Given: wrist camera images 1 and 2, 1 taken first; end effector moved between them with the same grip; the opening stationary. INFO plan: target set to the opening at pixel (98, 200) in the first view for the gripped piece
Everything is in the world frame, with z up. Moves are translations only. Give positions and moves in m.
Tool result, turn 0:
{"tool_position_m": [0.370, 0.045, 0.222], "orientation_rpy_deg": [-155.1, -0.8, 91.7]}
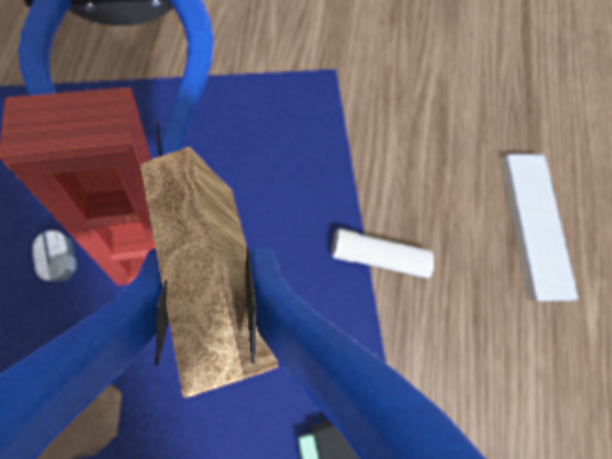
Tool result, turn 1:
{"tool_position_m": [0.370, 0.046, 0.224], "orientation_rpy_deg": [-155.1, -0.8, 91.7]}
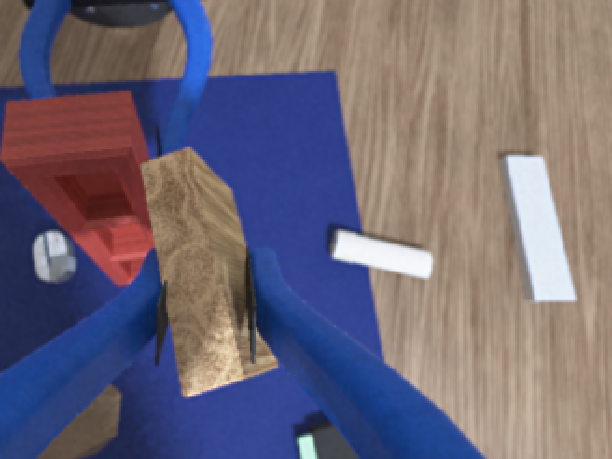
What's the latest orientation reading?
[-155.1, -0.8, 91.7]
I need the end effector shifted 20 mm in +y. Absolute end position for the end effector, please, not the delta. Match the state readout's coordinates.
[0.370, 0.066, 0.224]
